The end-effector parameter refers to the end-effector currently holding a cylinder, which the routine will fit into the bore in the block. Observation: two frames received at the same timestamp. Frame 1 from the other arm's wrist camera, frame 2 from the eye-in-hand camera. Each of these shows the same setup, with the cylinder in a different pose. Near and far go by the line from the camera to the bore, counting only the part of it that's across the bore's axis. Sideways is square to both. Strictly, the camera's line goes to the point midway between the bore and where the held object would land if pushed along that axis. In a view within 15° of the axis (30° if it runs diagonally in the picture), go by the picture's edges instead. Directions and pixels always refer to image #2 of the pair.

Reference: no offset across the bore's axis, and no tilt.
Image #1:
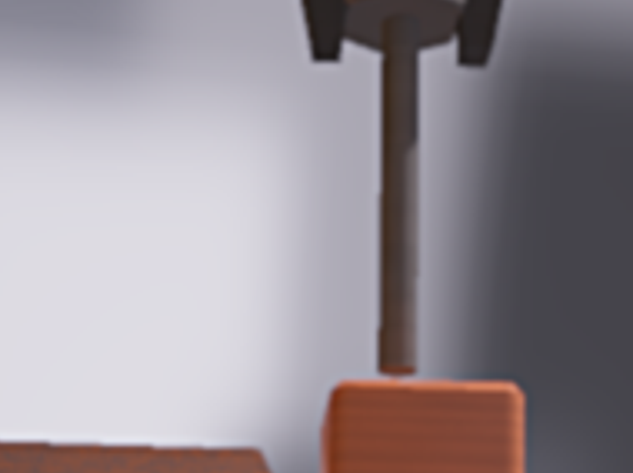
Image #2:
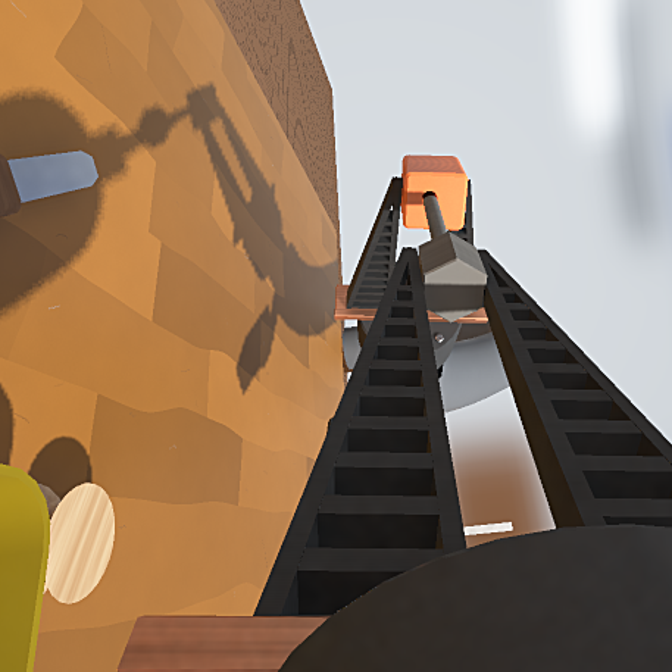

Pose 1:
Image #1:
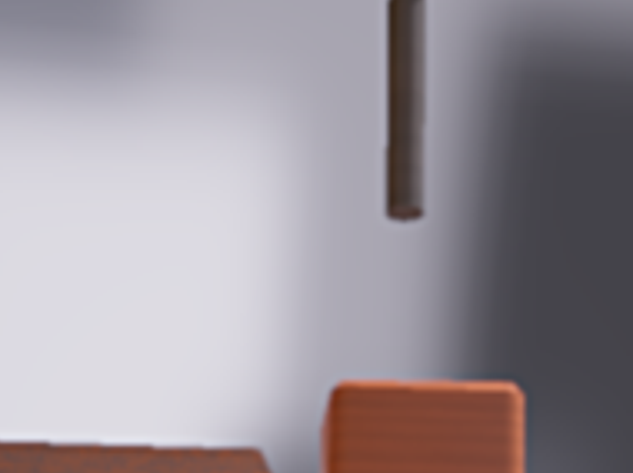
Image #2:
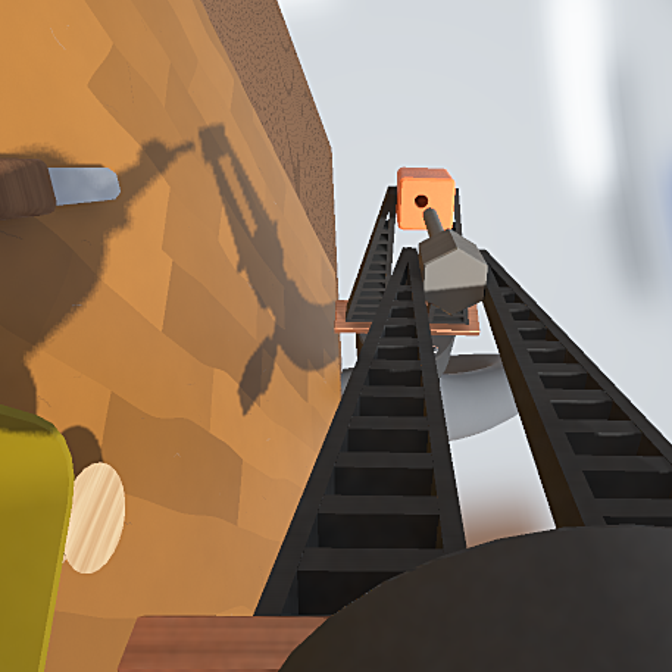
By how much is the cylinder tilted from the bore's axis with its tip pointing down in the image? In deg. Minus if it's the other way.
0
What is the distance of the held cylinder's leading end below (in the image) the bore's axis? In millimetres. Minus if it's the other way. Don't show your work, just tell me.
-1.4
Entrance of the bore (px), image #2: (421, 201)
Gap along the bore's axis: 29.6 mm

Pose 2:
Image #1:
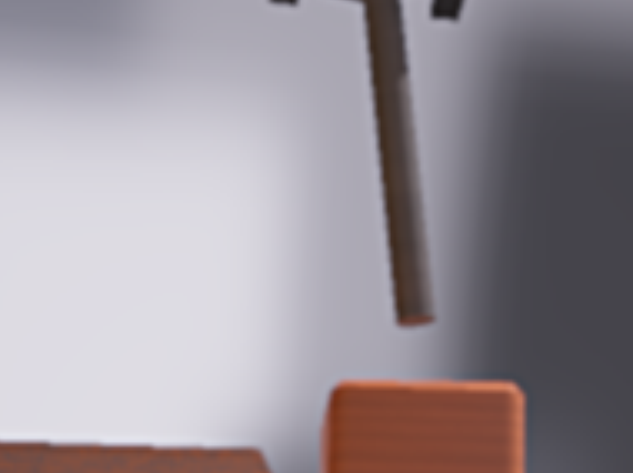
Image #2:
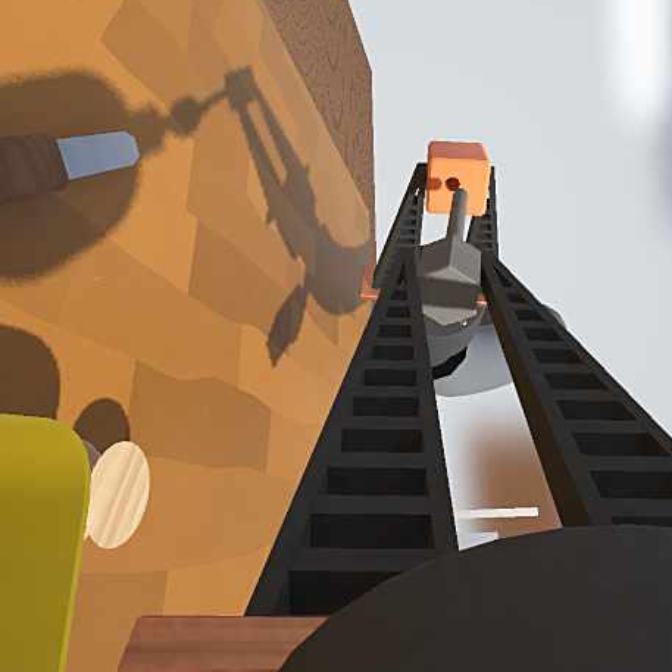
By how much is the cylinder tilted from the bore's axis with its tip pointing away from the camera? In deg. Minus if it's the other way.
-1
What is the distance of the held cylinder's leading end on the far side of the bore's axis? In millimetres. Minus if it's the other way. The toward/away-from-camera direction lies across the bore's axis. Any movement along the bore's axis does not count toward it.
0.5
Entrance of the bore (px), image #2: (452, 184)
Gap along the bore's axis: 12.6 mm

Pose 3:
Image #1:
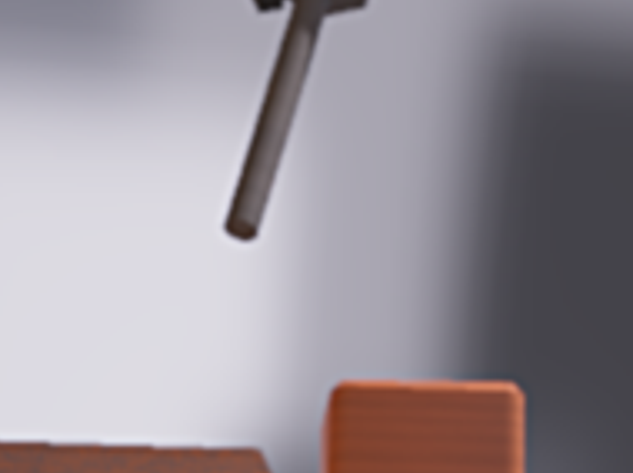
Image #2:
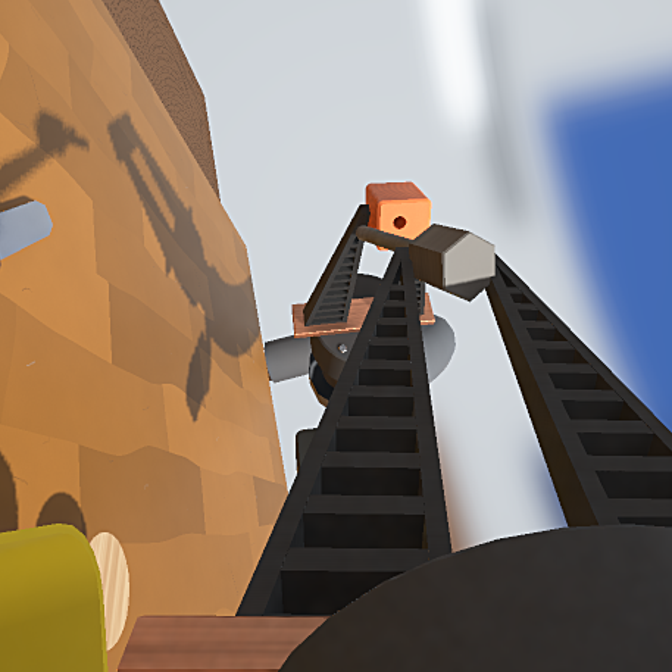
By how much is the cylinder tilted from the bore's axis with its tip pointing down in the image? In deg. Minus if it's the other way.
13
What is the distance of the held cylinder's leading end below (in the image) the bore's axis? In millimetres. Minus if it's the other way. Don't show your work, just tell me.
-8.9
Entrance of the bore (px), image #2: (399, 222)
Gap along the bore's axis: 29.0 mm

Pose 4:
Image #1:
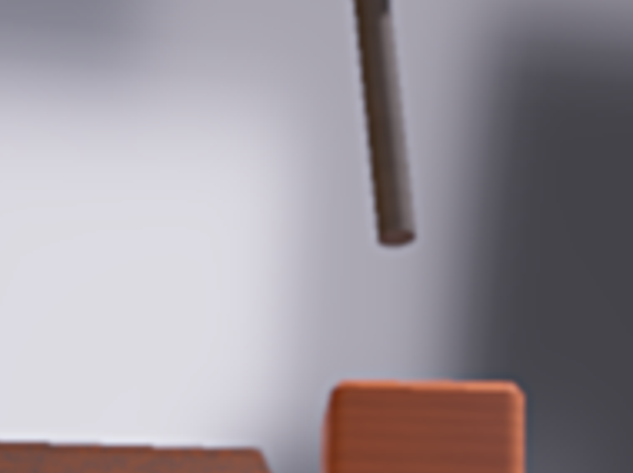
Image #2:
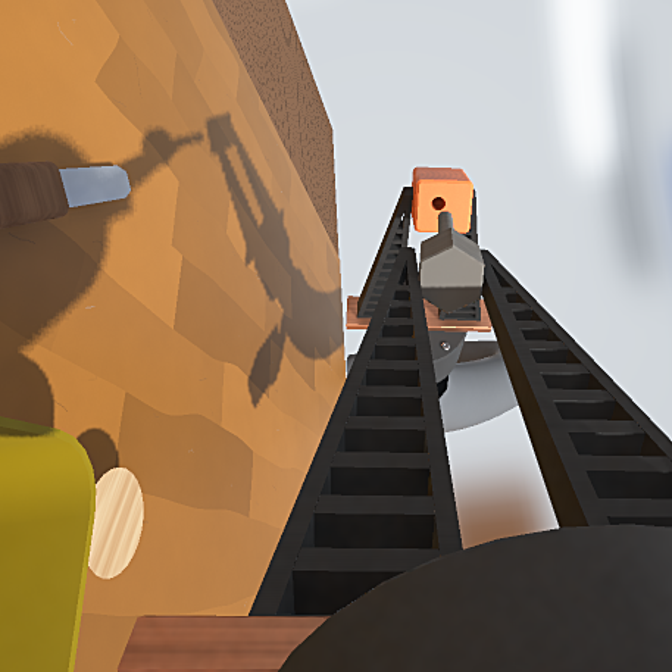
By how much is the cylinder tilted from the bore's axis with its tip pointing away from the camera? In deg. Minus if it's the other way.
5
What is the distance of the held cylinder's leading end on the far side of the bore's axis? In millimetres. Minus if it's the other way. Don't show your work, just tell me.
-1.2
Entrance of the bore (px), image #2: (438, 203)
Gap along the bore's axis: 25.6 mm
